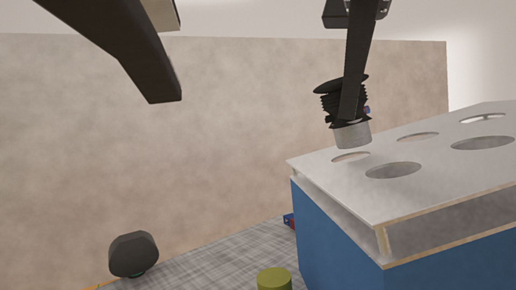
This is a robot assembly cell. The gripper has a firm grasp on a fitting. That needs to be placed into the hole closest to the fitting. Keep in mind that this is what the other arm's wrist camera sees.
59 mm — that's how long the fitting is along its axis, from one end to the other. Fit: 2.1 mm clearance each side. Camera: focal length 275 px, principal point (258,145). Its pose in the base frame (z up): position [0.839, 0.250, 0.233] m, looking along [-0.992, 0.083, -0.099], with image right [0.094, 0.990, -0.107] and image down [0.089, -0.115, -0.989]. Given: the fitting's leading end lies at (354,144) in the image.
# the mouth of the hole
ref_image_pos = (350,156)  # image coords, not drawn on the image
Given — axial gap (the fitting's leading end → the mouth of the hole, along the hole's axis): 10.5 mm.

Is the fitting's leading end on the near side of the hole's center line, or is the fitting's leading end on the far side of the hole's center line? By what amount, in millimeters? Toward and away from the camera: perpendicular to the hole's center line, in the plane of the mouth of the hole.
Hard to tell from this view: probably between 6.0 mm to the near side and 10.0 mm to the far side. A closer look or another angle would help.

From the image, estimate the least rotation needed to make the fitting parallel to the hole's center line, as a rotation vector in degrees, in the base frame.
[0, 0, 0]

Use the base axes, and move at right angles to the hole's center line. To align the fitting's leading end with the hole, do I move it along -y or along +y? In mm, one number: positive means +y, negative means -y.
-4.4

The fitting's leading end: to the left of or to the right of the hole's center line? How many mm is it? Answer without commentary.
right, 5.9 mm

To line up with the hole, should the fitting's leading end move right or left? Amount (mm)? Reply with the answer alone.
left, 5.9 mm

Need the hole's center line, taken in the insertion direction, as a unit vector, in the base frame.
[0.00, 0.17, -0.99]
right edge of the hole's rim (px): (370,152)
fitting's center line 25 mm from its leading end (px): (347,116)
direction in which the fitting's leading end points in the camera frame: [0.27, 0.96, 0.11]
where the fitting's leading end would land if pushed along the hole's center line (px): (357,156)
